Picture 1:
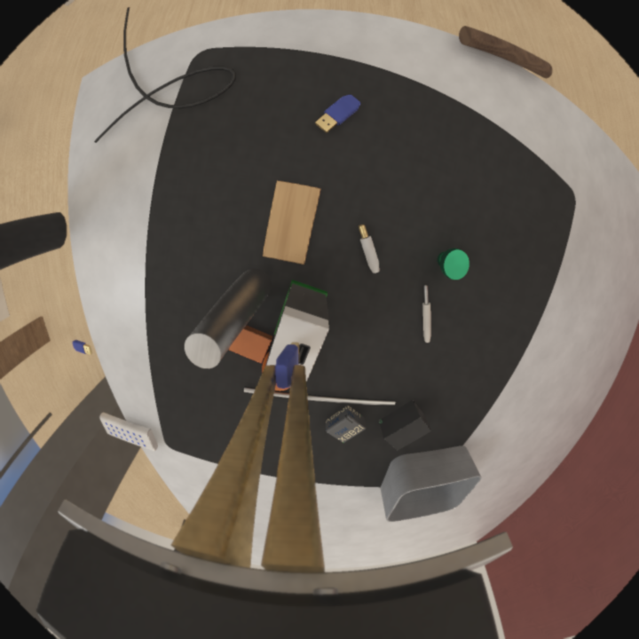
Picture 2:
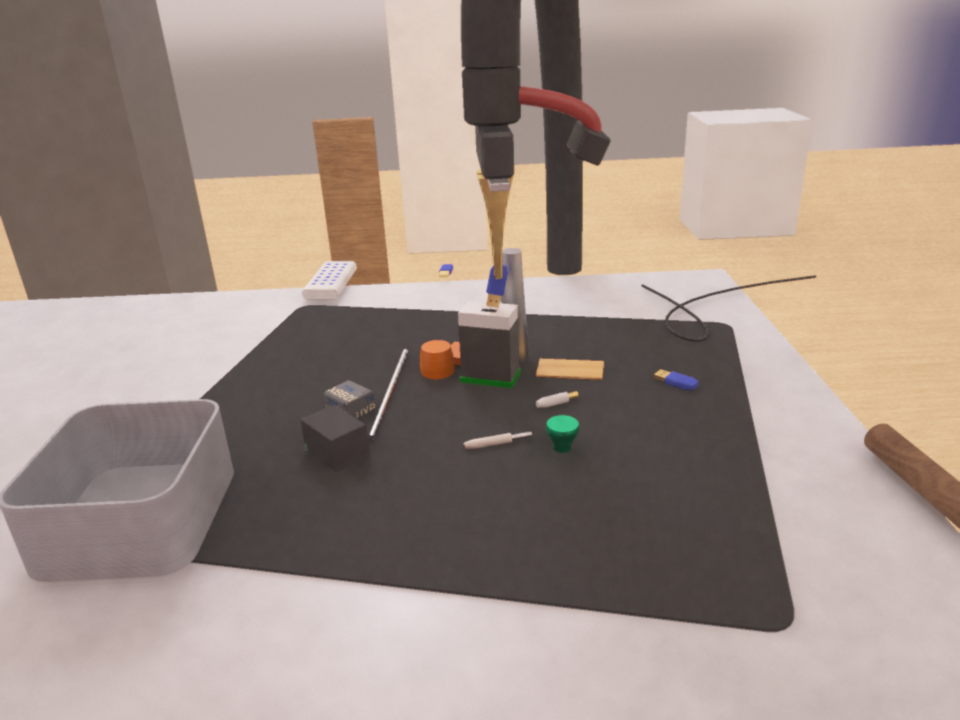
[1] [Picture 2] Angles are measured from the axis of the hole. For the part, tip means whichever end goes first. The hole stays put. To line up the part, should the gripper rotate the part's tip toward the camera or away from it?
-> Rotate the tip 6° away from the camera.
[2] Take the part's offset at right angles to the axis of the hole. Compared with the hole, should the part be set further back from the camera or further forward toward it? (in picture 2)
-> Further forward
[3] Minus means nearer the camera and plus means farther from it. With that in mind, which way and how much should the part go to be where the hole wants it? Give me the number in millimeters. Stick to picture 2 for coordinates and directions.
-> -3.6 mm
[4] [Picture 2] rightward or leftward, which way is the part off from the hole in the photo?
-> rightward
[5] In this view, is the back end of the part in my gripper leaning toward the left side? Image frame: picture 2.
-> No
